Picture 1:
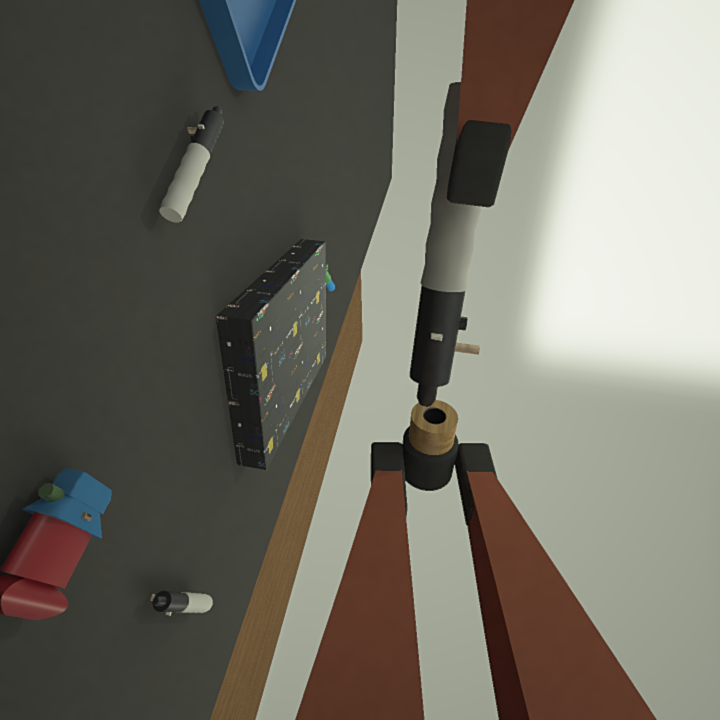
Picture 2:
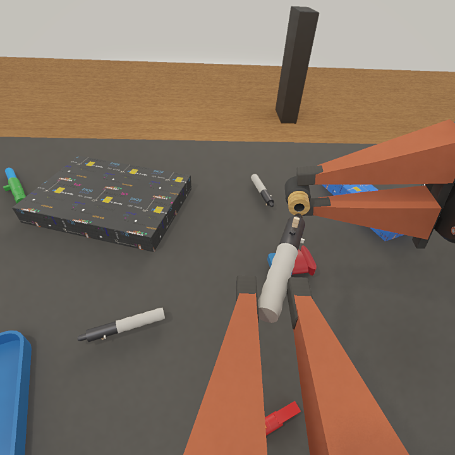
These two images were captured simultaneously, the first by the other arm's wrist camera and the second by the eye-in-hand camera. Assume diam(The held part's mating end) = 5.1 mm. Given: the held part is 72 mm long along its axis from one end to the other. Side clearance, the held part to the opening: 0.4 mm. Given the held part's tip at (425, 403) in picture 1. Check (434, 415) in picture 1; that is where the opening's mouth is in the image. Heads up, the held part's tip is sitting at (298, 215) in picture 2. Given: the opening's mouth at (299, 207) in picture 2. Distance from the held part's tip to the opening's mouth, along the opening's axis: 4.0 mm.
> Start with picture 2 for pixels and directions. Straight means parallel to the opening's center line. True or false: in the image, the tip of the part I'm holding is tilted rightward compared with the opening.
True
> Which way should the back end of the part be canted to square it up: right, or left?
It should be canted right.
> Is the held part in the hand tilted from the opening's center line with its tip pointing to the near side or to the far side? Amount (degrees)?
Far side, 5°
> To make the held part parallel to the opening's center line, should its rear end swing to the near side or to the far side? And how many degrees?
Far side, 5°
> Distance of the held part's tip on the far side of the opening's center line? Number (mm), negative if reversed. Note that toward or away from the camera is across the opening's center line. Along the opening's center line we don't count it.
+3
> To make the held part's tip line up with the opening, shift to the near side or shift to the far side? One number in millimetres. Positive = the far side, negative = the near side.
-3
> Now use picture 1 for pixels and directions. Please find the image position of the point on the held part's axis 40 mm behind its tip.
(449, 250)
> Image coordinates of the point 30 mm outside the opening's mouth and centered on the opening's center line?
(449, 322)
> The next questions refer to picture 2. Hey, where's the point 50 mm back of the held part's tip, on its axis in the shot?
(278, 276)
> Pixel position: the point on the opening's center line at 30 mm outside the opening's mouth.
(303, 243)
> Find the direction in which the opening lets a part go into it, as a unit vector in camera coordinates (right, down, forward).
[0.11, -0.68, 0.73]
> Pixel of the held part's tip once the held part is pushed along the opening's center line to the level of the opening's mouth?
(298, 211)
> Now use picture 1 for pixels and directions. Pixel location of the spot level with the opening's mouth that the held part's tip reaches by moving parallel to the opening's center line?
(423, 414)
